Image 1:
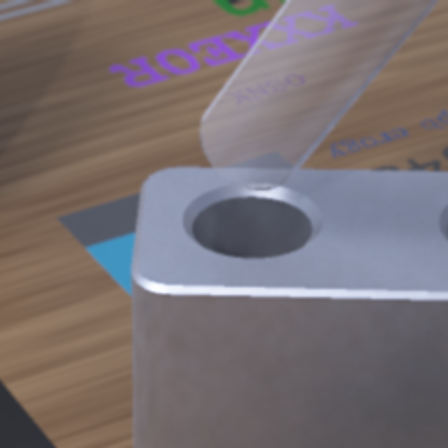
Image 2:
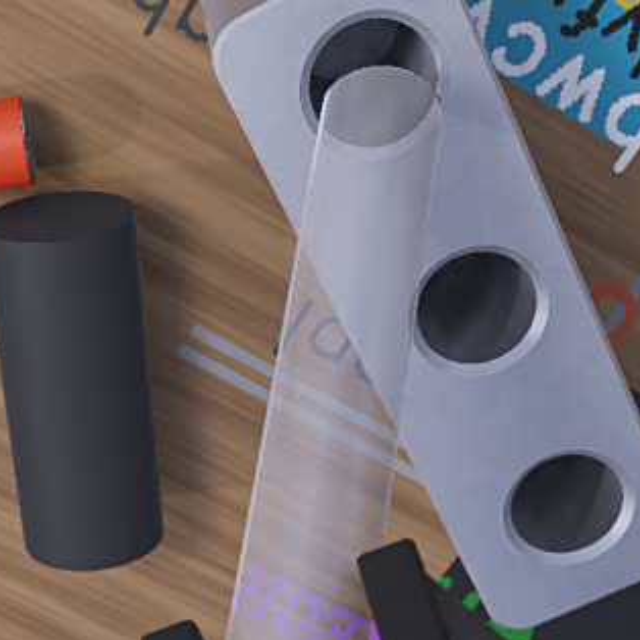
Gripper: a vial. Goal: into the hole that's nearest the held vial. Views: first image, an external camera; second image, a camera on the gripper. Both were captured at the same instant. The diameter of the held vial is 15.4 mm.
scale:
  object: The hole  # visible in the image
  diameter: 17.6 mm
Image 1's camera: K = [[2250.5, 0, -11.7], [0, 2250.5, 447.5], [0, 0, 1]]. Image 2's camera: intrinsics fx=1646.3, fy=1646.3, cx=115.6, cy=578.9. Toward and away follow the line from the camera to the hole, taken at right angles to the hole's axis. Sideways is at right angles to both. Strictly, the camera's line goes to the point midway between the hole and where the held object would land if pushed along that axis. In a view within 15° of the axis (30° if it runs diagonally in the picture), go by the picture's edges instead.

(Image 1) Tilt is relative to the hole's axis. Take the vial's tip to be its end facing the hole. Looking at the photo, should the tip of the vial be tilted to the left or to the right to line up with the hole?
To the right.

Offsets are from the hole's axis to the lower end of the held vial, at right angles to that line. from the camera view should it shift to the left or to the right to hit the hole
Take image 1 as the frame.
to the right

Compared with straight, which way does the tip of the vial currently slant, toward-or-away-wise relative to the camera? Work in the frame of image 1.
Away from the camera
